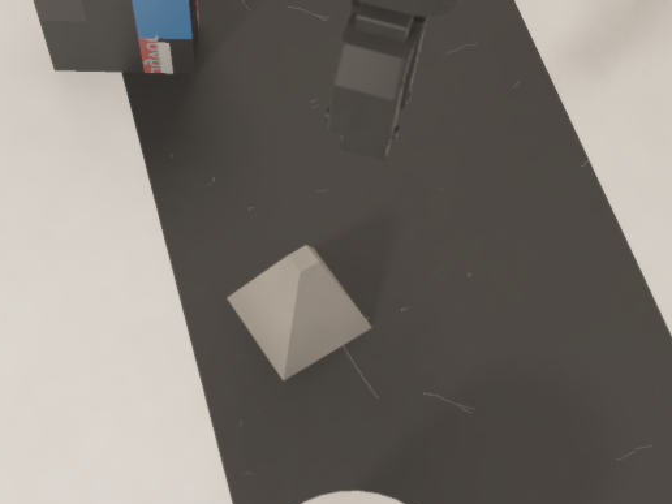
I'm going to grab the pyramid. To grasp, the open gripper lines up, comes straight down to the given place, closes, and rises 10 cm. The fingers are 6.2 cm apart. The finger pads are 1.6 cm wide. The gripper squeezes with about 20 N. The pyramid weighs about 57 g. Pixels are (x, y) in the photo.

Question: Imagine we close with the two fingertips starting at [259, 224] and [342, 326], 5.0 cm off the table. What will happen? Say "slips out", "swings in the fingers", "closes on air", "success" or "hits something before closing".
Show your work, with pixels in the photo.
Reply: Way in: clear.
The fingers overlap it by 0.8 cm from their tips.
Width at the pads: 1.5 cm
Once gripped, the pads press on it about 20° from head-on.
Weight: about 57 g
Center of mass: [300, 297], 0.2 cm horizontally from the middle of where it's gripped
The pads can hold that.
Answer: success
